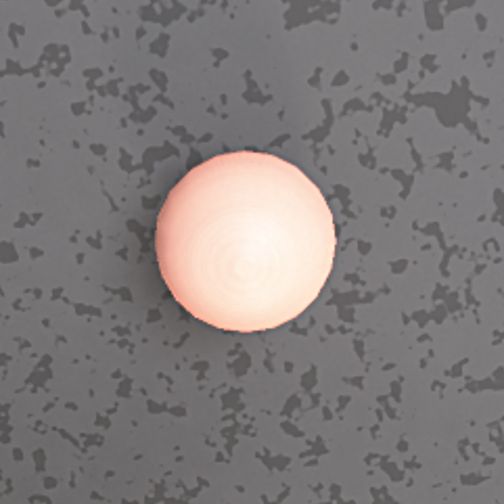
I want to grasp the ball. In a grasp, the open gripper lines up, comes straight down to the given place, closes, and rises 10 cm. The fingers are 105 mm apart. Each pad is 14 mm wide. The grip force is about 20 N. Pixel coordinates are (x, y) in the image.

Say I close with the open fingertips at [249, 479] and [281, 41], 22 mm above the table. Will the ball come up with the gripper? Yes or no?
Yes
